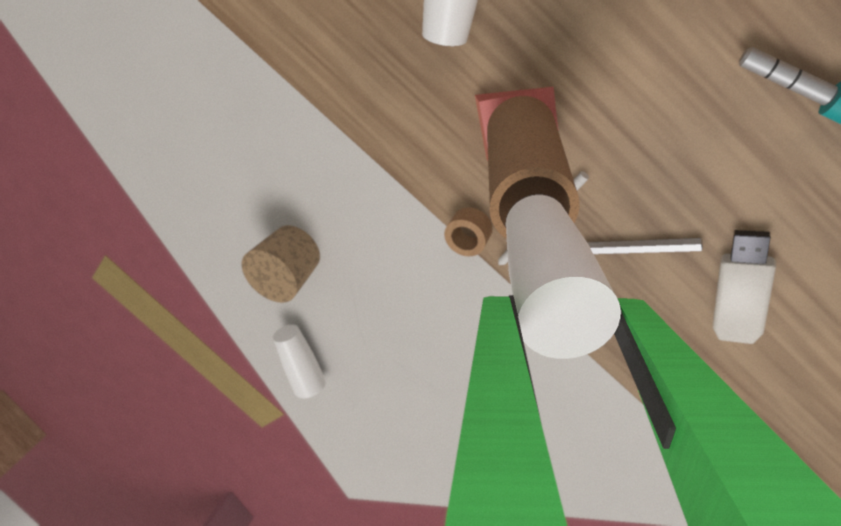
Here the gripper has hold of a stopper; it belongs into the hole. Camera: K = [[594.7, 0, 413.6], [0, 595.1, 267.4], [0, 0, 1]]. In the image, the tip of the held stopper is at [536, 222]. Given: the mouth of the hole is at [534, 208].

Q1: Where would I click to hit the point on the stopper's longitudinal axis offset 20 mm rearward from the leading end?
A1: [548, 259]
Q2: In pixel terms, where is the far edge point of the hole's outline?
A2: [539, 238]
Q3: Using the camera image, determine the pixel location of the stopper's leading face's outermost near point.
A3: [531, 195]
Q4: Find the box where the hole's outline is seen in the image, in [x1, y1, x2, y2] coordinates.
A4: [498, 176, 570, 238]
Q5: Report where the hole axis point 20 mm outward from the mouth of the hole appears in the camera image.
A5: [539, 242]
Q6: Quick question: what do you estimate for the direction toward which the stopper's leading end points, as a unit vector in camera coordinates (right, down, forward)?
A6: [0.02, -0.53, 0.85]
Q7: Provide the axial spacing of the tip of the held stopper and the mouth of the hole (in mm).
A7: 14.9
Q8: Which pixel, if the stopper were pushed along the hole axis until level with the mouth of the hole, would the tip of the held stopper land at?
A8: [531, 197]
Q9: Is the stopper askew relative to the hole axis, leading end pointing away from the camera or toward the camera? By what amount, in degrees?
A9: 1° away
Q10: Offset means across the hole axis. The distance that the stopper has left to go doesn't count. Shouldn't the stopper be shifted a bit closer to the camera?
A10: No
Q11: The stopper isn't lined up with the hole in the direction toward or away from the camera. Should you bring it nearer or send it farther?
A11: Farther
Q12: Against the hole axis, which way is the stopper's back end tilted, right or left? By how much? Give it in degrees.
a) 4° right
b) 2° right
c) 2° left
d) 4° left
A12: a
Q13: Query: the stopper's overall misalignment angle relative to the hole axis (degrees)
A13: 4
